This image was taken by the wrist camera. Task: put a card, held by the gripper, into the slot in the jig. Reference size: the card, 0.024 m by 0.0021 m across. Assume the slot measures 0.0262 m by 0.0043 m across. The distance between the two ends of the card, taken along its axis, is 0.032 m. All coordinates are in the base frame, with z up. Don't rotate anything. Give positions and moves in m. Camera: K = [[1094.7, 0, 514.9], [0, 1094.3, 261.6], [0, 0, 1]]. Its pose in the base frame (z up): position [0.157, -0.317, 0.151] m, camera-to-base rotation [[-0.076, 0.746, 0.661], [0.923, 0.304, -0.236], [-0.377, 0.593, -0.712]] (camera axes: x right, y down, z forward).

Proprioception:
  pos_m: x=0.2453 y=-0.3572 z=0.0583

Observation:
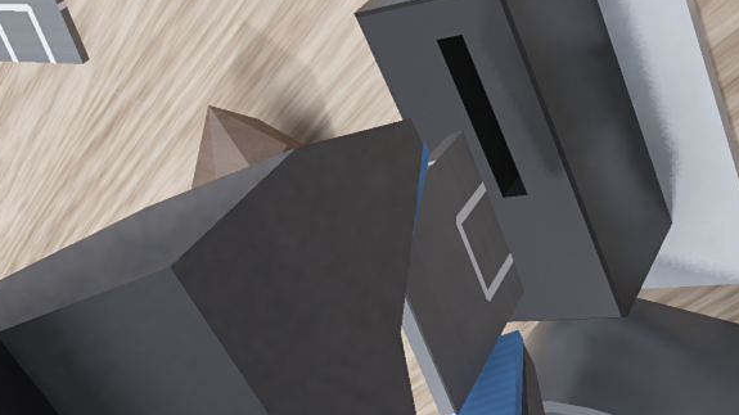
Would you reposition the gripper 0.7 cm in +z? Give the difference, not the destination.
x=0.0000 y=0.0000 z=0.0070
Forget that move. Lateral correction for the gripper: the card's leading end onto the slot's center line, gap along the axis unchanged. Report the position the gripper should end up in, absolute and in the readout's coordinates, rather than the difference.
x=0.2407 y=-0.3642 z=0.0583
